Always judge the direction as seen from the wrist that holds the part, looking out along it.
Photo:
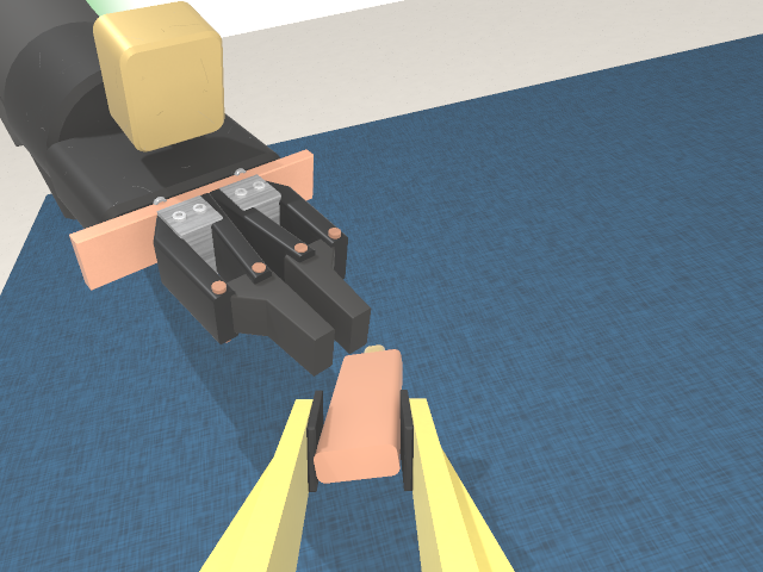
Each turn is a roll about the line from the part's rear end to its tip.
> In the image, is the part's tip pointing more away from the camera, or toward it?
Away

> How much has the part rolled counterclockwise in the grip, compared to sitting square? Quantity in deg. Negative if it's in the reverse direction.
9.0
